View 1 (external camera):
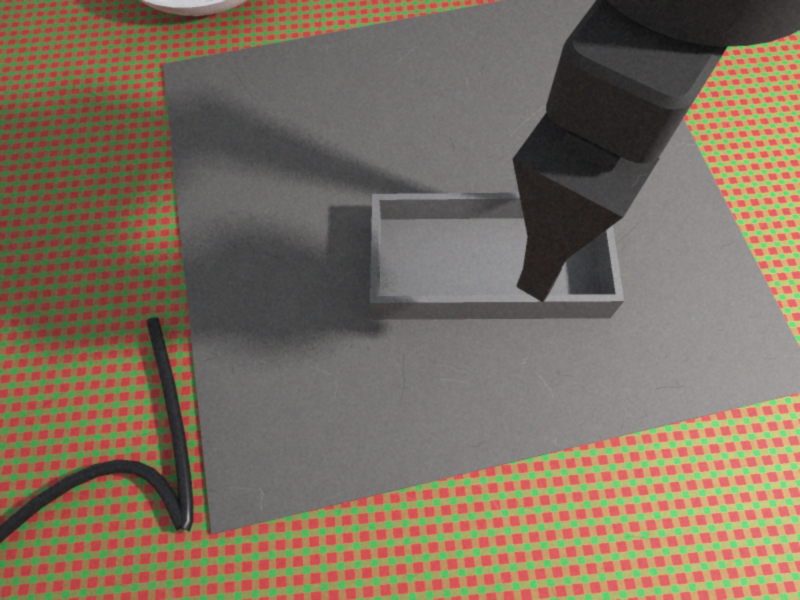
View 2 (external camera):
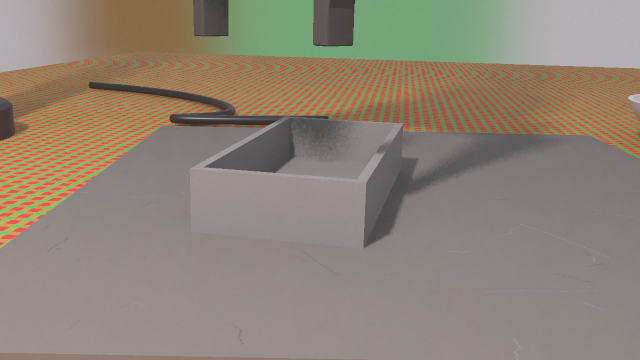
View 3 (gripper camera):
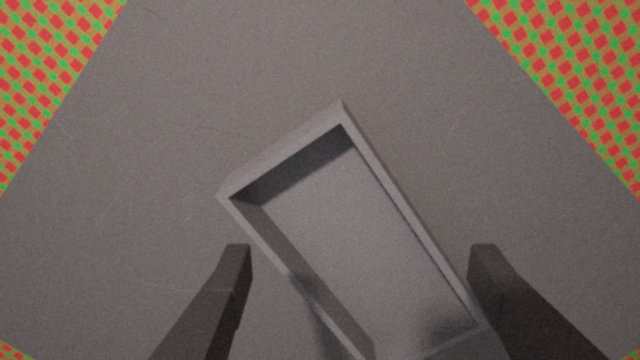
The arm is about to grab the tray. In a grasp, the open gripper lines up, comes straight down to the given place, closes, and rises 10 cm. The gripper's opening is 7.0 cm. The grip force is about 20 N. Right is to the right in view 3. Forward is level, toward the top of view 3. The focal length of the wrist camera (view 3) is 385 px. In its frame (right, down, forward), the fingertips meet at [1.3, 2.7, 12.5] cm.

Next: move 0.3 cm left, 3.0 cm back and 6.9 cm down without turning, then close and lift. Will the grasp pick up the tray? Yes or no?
No

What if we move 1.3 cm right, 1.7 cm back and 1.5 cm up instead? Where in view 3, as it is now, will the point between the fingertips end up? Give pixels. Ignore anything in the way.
[403, 337]

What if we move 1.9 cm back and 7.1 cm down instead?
[347, 212]

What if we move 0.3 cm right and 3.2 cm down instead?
[360, 215]

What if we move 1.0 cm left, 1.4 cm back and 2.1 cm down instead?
[327, 261]
